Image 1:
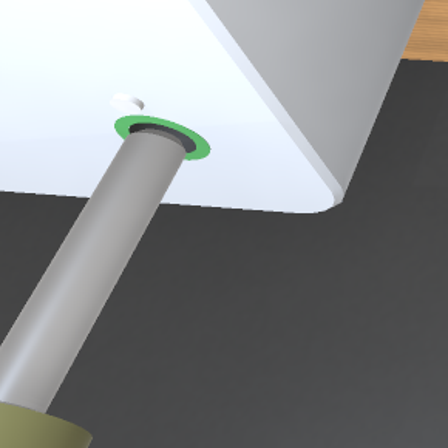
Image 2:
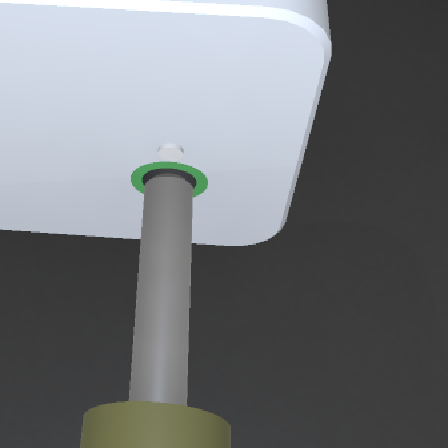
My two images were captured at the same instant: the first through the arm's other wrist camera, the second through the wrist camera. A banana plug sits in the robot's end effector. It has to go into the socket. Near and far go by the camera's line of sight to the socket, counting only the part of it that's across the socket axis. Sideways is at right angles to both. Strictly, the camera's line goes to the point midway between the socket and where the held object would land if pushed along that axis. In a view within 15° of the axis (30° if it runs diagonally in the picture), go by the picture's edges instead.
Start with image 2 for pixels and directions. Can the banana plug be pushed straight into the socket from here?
Yes. It's lined up and straight, so guide it straight in.
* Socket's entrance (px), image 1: (163, 138)
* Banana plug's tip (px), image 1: (160, 138)
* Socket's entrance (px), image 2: (169, 181)
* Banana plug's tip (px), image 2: (169, 181)
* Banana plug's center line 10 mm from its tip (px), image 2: (162, 304)
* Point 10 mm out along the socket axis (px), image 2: (162, 303)
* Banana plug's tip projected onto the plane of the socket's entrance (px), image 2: (169, 180)
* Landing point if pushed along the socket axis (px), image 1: (162, 136)
